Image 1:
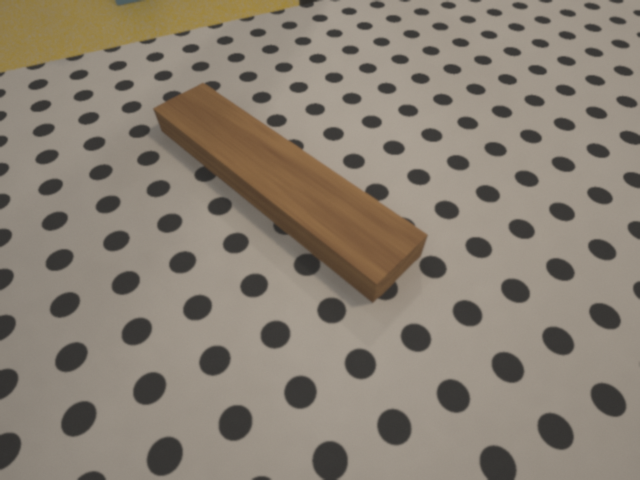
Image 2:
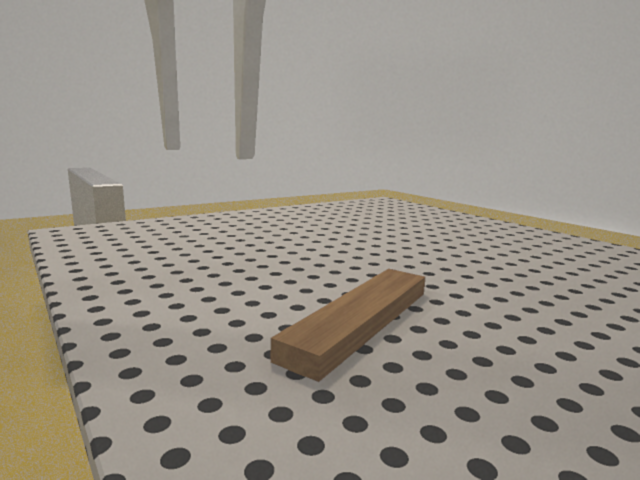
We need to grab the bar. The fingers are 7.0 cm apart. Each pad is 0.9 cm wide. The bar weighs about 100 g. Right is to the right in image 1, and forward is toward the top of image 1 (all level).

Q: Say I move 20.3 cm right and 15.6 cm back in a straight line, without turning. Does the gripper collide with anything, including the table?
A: No
